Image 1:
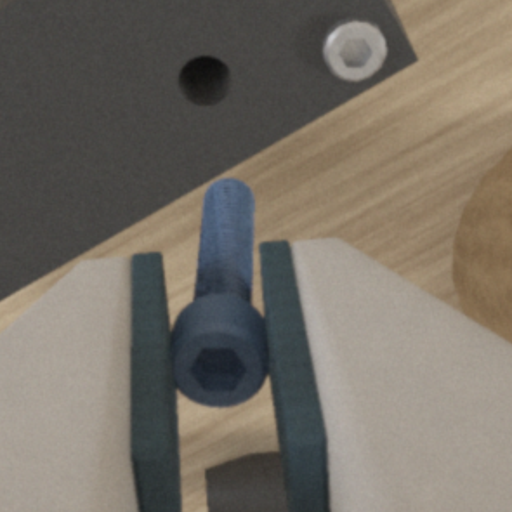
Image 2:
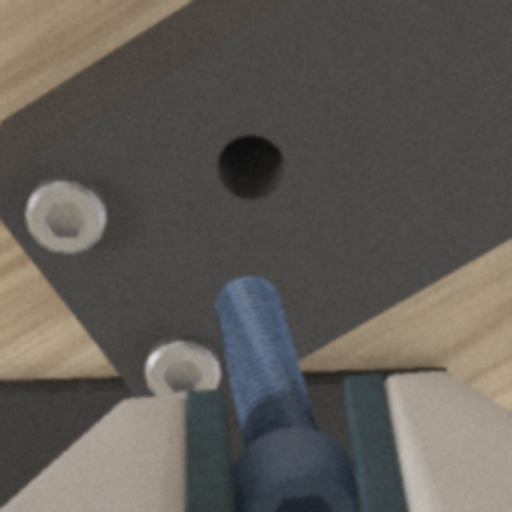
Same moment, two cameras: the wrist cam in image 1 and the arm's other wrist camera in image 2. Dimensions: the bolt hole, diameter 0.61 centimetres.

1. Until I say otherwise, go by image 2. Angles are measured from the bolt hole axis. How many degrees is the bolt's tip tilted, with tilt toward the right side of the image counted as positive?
-5°

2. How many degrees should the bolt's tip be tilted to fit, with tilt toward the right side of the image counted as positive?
5°

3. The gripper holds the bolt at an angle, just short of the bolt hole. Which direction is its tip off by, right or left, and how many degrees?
Left, 5 degrees

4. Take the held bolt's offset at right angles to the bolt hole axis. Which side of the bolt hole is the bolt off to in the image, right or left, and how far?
Left, 1.0 mm

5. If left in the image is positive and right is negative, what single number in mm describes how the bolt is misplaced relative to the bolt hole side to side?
+1.0 mm

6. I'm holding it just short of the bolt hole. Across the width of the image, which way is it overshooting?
To the left.

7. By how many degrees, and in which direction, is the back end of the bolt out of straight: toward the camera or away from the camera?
2°, away from the camera

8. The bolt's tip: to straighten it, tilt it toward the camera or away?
Away, by 2°.
